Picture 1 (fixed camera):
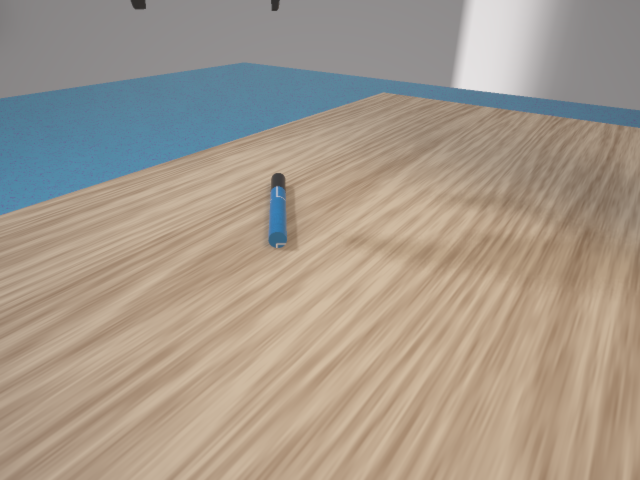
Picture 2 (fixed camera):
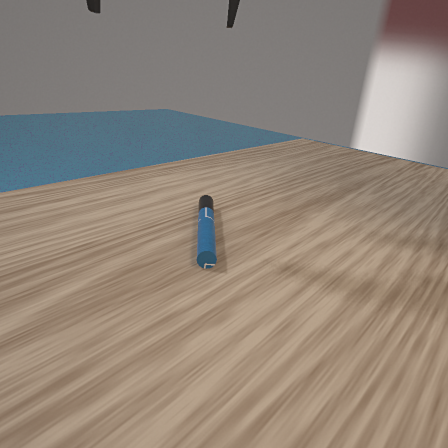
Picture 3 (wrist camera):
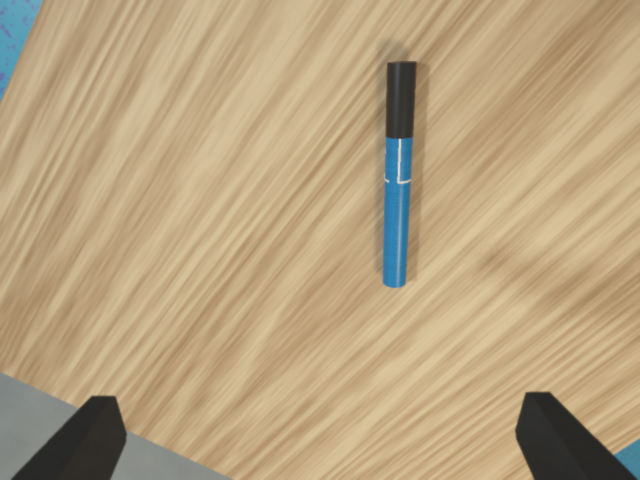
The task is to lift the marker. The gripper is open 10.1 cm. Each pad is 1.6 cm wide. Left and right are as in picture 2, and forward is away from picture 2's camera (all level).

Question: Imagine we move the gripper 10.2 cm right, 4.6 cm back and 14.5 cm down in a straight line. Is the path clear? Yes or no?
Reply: Yes
